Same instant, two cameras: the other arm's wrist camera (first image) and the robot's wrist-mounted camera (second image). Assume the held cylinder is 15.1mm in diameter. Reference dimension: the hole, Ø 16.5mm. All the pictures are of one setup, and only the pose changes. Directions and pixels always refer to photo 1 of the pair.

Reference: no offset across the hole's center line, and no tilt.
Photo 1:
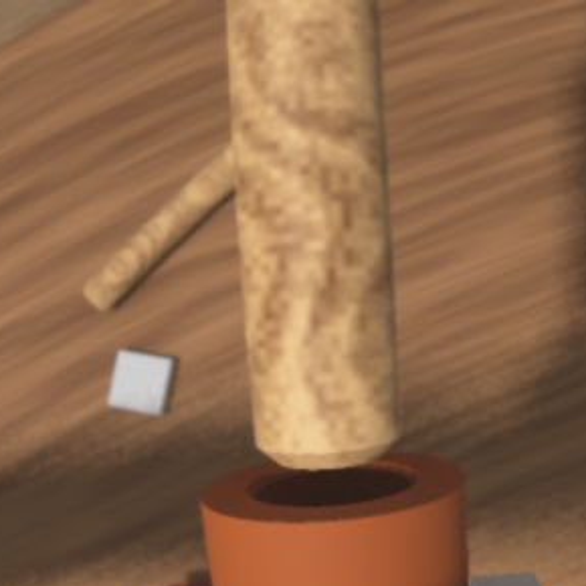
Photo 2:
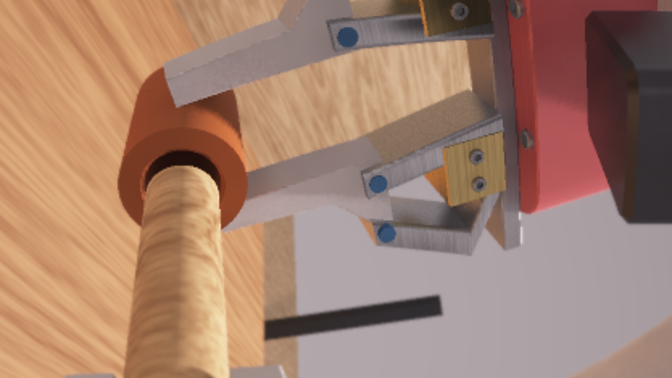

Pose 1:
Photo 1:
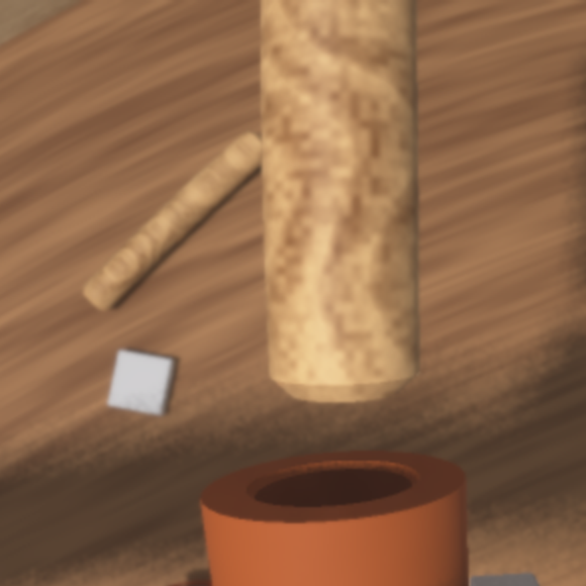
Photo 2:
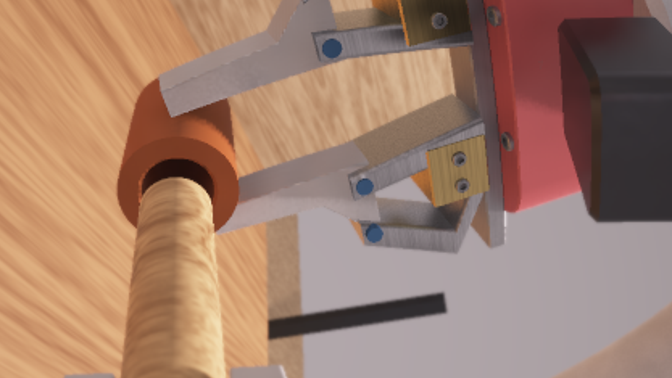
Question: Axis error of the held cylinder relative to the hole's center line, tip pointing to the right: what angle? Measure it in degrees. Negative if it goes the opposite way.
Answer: -2
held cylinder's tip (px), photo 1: (345, 391)
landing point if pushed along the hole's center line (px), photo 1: (351, 481)

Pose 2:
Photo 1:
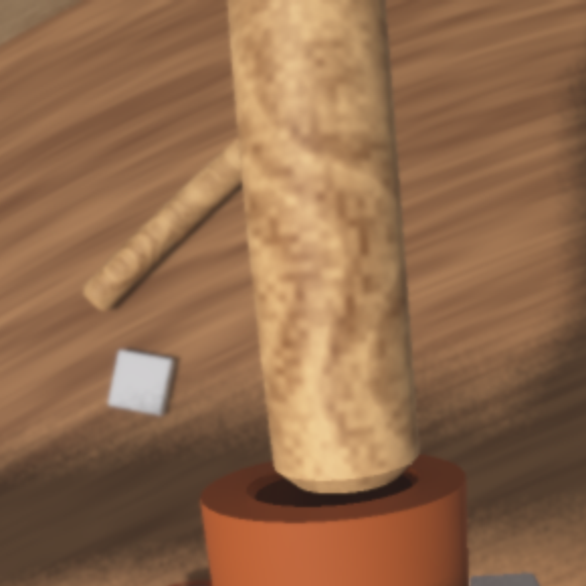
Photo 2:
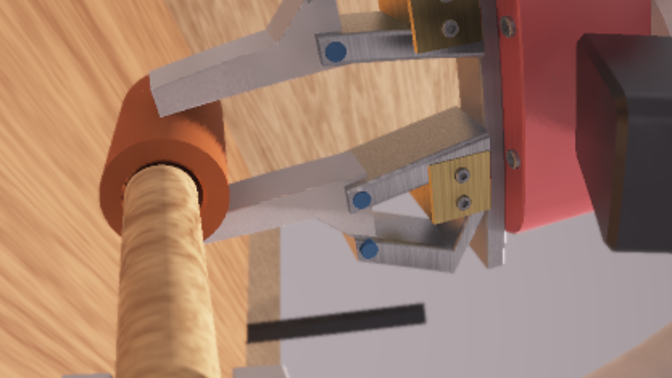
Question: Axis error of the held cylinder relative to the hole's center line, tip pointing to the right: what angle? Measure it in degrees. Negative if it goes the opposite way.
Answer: 1
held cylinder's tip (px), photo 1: (348, 475)
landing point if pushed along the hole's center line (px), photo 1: (348, 479)

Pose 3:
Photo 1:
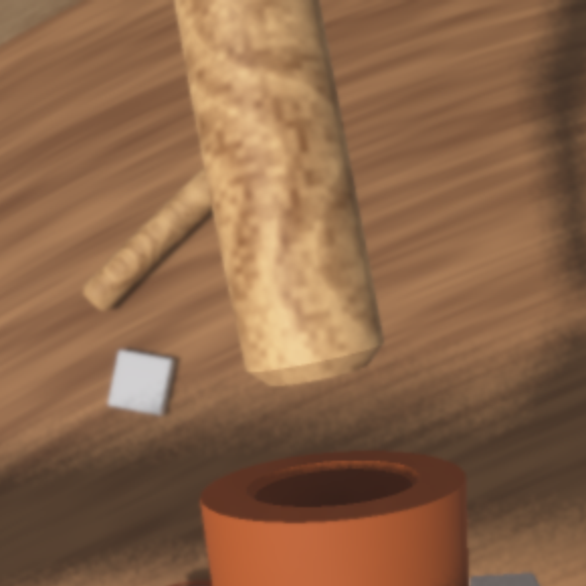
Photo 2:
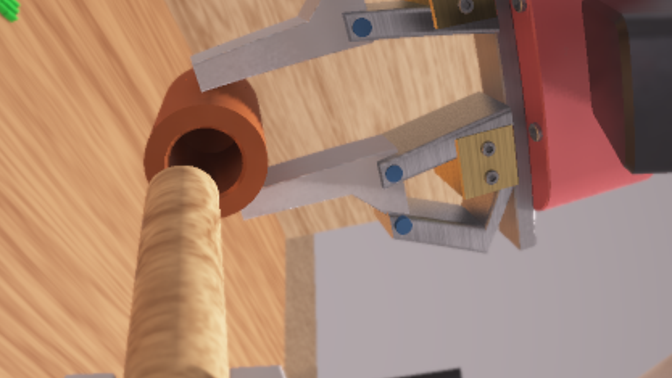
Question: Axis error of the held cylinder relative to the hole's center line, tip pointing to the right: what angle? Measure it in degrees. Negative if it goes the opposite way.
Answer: 7
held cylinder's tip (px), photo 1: (318, 373)
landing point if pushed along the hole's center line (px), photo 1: (326, 469)

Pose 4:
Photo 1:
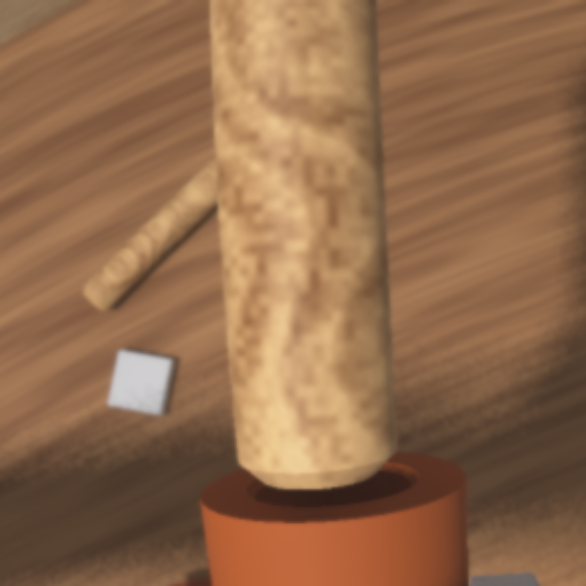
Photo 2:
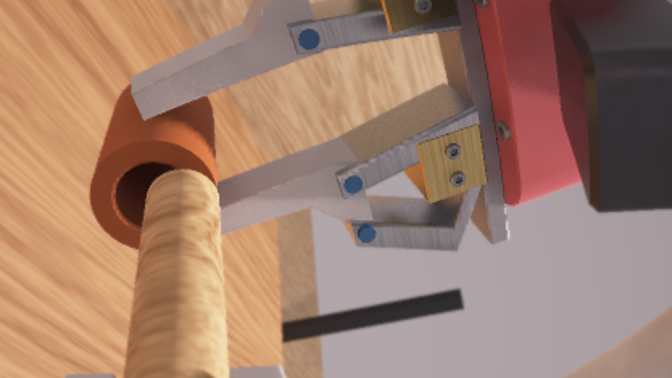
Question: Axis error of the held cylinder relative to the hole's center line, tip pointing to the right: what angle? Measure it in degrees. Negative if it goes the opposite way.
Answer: -1
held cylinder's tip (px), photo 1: (319, 473)
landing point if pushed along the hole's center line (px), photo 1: (321, 499)
